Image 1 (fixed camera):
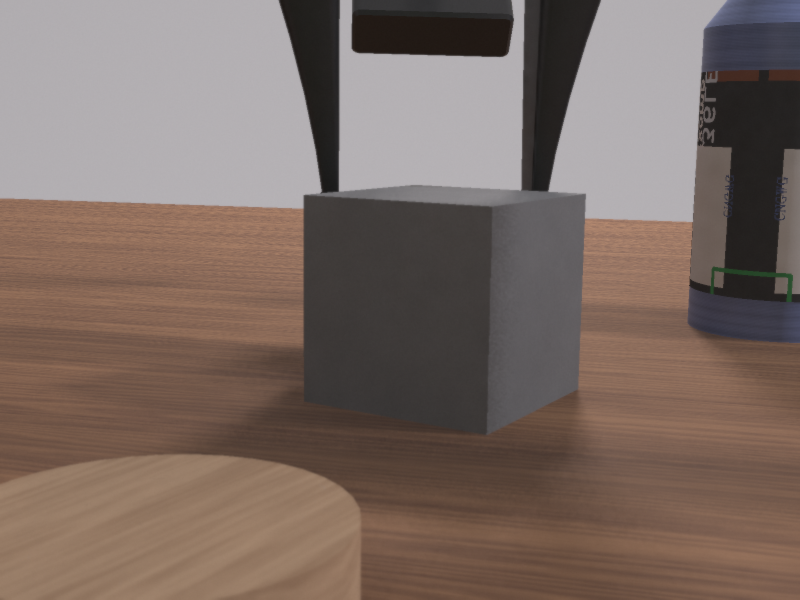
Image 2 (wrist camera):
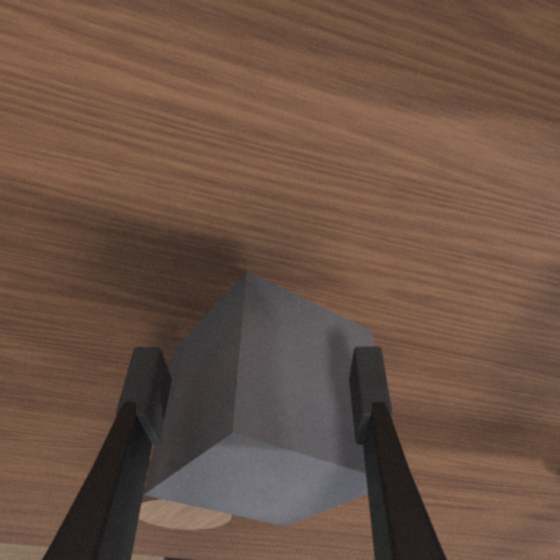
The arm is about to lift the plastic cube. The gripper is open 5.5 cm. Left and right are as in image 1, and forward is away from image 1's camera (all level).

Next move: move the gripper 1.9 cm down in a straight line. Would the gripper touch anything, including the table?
No
